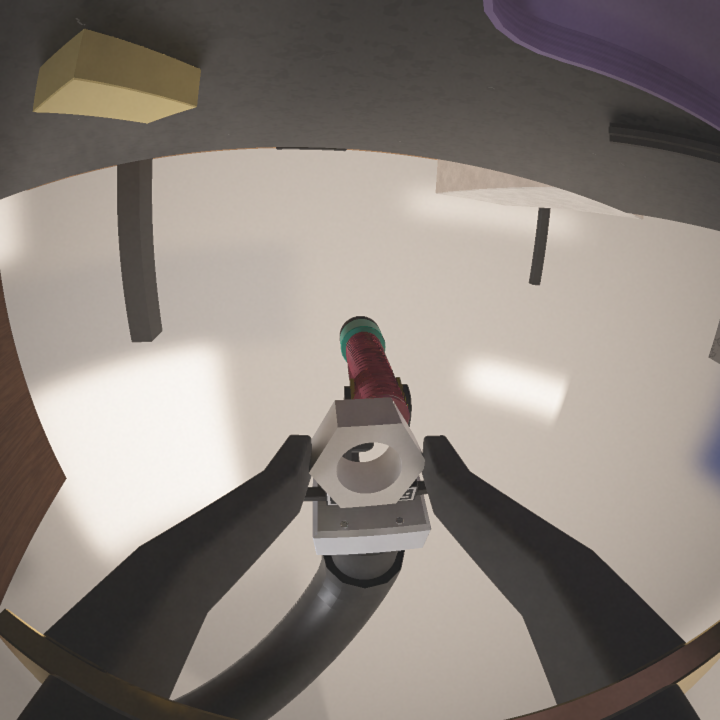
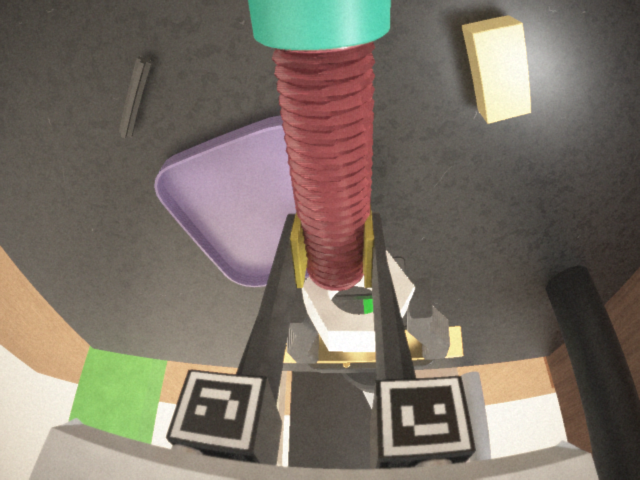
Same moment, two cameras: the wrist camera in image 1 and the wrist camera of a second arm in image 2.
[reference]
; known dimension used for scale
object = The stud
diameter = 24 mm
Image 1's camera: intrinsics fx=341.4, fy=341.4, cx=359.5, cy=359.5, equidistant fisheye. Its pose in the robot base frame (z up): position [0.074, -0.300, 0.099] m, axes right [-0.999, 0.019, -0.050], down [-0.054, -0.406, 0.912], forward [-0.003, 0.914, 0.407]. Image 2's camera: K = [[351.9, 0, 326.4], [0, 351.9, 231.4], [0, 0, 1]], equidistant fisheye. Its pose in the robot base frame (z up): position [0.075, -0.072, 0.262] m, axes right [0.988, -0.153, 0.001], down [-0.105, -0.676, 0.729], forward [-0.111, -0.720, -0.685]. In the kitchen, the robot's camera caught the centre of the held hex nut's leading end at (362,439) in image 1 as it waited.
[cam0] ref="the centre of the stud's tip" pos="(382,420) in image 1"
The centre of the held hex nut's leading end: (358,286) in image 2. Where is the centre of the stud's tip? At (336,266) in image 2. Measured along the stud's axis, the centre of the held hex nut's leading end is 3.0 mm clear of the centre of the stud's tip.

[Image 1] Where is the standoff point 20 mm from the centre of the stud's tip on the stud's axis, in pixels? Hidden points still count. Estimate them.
(390,448)
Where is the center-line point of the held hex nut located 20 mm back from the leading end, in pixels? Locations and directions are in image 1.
(369,468)
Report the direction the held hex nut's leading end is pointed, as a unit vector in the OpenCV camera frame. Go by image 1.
[-0.12, -0.35, 0.93]
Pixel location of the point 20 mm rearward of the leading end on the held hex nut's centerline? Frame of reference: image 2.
(356,309)
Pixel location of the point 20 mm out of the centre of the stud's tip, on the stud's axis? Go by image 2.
(338,292)
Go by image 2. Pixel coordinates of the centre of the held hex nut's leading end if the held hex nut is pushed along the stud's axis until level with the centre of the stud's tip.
(358,282)
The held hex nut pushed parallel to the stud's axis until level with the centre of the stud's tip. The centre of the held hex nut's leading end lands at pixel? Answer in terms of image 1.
(362,435)
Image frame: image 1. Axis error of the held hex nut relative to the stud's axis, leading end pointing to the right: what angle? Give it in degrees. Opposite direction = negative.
-2.1
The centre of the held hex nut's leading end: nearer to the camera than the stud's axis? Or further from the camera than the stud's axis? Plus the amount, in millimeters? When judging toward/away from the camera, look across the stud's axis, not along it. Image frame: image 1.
further, 5 mm
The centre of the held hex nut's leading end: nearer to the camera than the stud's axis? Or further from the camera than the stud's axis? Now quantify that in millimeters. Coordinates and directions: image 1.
further, 5 mm
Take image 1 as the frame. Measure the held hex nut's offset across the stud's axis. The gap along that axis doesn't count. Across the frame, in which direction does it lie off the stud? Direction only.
left
